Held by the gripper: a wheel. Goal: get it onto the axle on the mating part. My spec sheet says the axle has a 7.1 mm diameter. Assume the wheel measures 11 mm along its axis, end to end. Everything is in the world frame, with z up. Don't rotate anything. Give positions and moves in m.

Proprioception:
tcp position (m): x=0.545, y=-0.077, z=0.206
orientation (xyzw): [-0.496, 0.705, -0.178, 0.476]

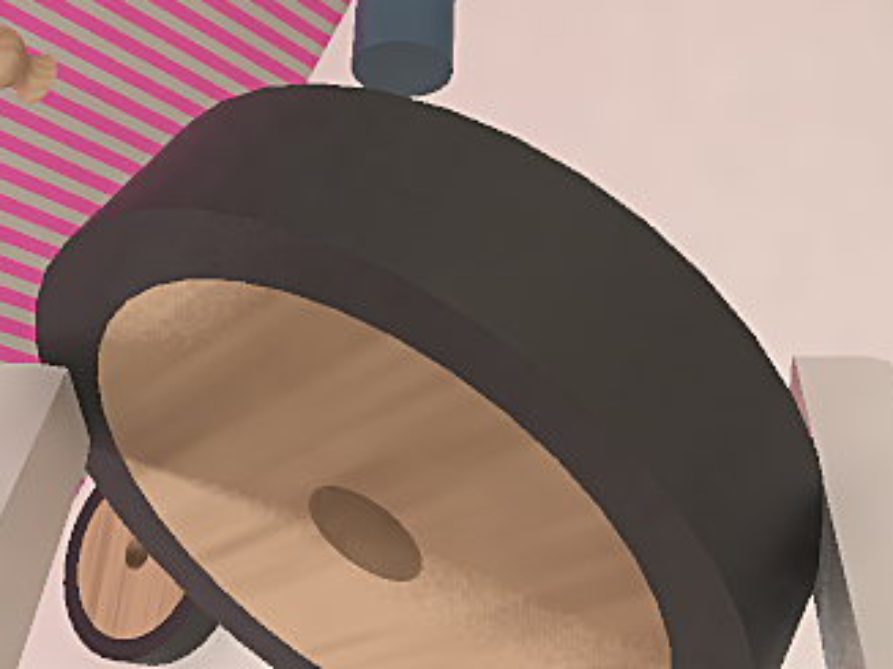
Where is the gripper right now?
x=0.545, y=-0.077, z=0.206
